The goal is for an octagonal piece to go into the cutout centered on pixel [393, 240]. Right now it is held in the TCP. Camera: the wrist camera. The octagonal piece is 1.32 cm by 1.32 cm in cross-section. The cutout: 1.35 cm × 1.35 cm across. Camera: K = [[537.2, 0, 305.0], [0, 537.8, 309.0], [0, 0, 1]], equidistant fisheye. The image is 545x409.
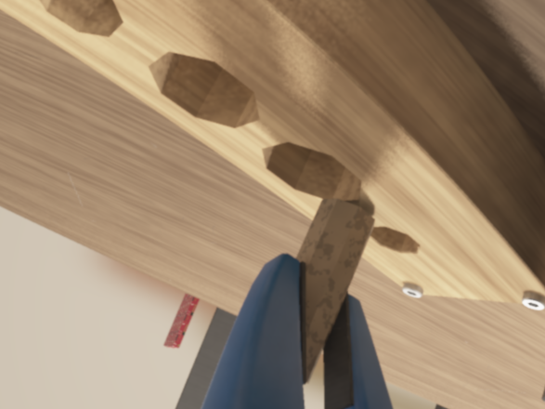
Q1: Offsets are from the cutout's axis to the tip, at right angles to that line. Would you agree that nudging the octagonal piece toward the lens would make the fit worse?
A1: Yes

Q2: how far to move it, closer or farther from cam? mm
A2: farther, 11 mm

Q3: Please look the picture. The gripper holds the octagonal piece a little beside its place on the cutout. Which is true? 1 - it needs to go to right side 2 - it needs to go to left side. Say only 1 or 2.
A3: 1

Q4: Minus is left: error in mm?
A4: -13 mm

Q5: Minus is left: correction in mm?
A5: 13 mm

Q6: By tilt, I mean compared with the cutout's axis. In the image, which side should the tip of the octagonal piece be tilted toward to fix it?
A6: Left
